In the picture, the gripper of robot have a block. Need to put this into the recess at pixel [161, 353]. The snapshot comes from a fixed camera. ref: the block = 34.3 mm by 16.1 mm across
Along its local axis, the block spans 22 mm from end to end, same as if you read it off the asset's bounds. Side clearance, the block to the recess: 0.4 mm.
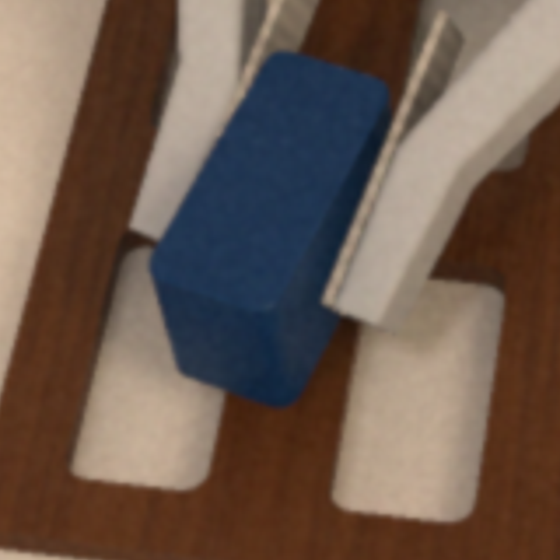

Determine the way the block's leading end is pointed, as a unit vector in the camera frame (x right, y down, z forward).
[0.06, 0.57, 0.82]
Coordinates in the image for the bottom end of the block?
(291, 278)
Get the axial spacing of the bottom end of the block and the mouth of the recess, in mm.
1.7
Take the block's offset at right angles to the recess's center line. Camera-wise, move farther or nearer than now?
Nearer
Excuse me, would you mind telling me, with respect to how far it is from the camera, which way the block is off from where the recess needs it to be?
Too far from the camera
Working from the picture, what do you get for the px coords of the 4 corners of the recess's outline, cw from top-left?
(122, 224), (257, 239), (203, 492), (60, 475)
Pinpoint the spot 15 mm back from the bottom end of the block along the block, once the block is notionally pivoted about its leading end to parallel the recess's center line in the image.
(284, 209)
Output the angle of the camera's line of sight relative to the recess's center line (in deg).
31.5
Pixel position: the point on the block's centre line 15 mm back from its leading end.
(277, 208)
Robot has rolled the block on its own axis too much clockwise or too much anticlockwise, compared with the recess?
clockwise
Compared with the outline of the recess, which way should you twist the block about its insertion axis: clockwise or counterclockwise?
Twist it counterclockwise.
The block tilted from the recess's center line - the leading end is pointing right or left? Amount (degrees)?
3.0° right
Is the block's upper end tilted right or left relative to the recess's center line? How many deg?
3.0° left
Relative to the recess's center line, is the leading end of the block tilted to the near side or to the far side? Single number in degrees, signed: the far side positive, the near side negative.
-0.9
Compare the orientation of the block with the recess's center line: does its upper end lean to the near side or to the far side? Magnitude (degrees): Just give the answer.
0.9° to the far side
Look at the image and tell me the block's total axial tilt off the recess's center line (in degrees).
3.1
